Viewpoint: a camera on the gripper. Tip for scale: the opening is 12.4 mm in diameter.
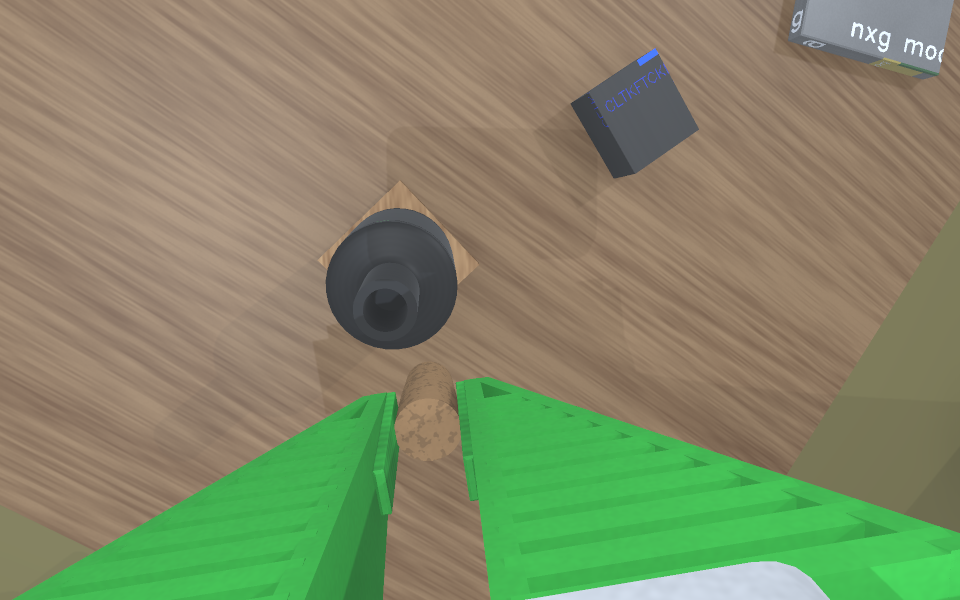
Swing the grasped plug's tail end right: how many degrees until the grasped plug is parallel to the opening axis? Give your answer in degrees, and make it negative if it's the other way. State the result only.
0
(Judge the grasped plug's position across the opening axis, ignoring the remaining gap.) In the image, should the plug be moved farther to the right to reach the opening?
No
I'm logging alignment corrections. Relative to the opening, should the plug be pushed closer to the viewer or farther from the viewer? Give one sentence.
It should be pushed closer to the viewer.
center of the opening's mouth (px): (385, 310)
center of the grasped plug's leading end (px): (429, 383)
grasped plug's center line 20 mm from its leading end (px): (428, 421)
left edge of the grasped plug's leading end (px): (406, 380)
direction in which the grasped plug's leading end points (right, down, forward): [-0.06, -0.24, 0.97]
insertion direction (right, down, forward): [-0.06, -0.24, 0.97]
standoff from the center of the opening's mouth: 40.1 mm
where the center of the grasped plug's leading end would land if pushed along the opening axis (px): (430, 331)
